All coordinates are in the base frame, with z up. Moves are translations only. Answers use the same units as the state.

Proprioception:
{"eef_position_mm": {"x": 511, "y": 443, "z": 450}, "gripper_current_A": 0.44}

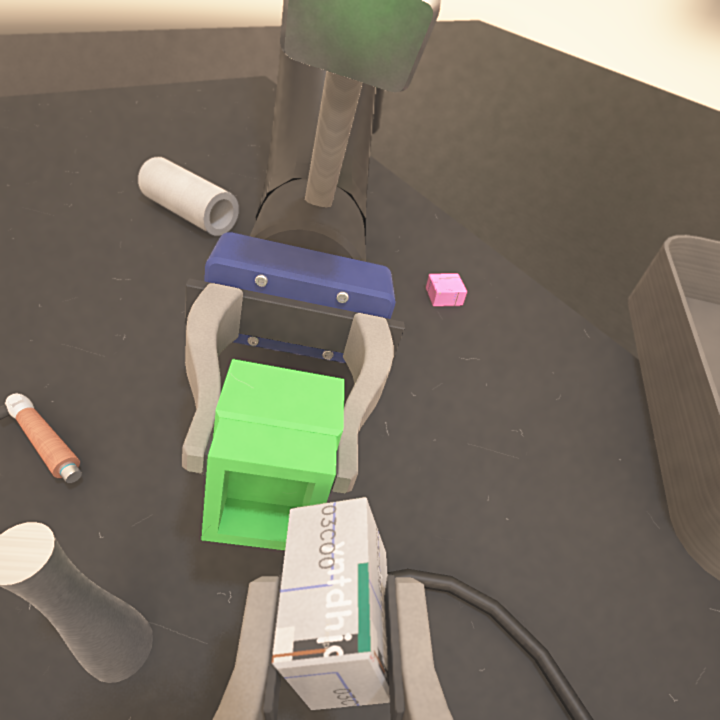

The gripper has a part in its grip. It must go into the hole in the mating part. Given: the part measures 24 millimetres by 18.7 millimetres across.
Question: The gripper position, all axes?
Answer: {"x": 511, "y": 443, "z": 450}
